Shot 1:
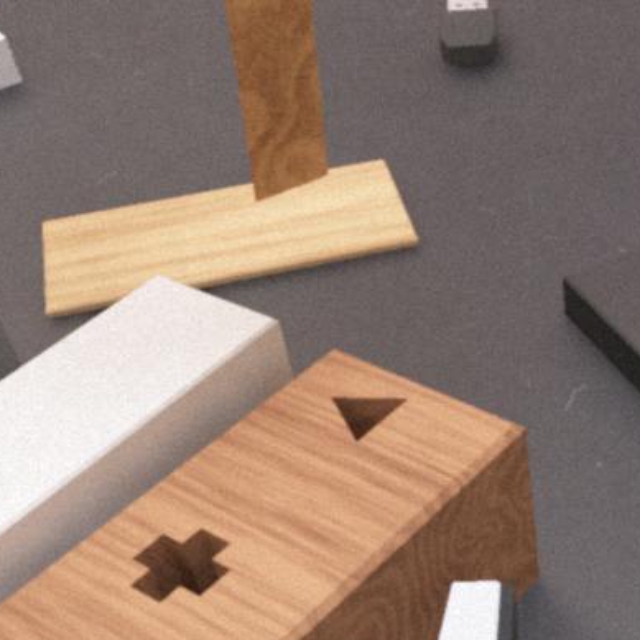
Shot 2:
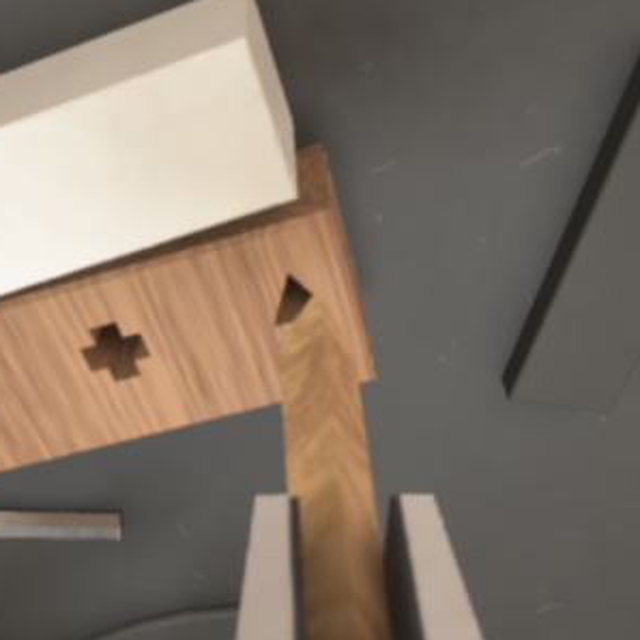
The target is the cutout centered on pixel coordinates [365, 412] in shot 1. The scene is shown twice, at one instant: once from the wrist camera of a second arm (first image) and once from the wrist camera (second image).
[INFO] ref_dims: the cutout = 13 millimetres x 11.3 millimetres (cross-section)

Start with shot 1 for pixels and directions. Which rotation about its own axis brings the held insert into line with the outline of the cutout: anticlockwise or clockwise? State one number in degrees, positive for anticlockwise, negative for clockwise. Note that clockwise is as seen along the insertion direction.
17
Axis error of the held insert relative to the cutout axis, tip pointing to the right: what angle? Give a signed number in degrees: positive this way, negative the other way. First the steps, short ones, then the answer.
Tip at (280, 179)
20 mm back along its center line: (263, 54)
If it were straight, that would be at (249, 47)
The difference has a component of 12.7 px to the right
At about 7.39 px/mm, that's 12.7 / 7.39 = 1.7 mm
Its tail end leans asin(1.7 / 20) = 5° that way, so its tip points to the left
Final answer: -5
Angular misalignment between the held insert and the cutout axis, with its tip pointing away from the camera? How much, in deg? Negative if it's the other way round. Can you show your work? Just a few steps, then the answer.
If it were straight, the held insert would be seen about 62° from end-on
It's seen about 55° from end-on
Its tail end leans 62 - 55 = 7° nearer to the camera, so its tip points further from the camera
Final answer: 7
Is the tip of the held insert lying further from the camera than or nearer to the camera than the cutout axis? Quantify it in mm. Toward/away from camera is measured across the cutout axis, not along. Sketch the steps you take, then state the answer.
Shot 1: tip at (280, 179), cutout at (365, 412)
Shot 2: tip at (316, 322), cutout at (297, 304)
Let g be the gap along the axis, d the offset away from shot 1's camera, and s the offset to the right in shot 1
s ≈ -5.0 mm
In shot 1 it looks 36.2 mm out along the axis: 0.79 g + 0.61 d + 0.01 s = 36.2
In shot 2 it looks 3.1 mm out along the axis: 0.49 g - 0.77 d + 0.41 s = 3.1
Solving: g = 34.2 mm, d = 15.1 mm
Final answer: further, 15.1 mm
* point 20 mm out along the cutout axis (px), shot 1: (343, 308)
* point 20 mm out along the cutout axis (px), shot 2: (301, 357)
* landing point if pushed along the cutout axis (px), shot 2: (308, 231)
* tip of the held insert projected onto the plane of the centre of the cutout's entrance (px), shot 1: (323, 364)
